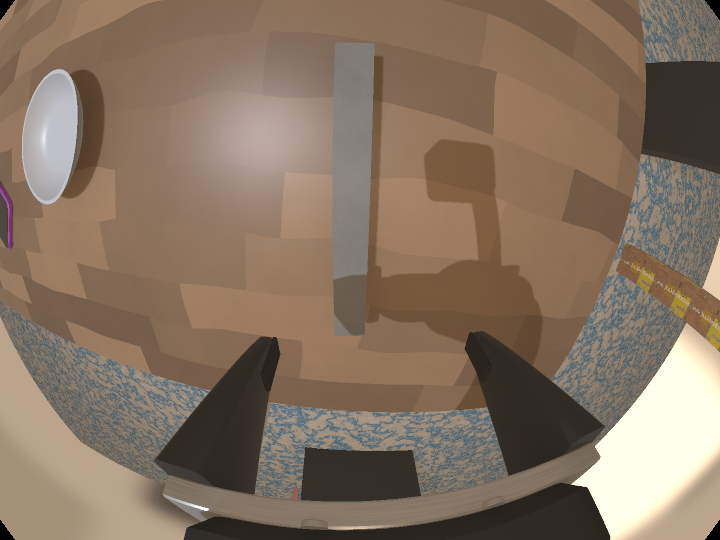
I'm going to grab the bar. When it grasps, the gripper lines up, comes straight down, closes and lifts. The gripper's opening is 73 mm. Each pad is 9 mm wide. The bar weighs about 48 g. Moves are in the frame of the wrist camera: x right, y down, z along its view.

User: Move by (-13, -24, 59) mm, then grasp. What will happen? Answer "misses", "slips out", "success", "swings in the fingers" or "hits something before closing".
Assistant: success
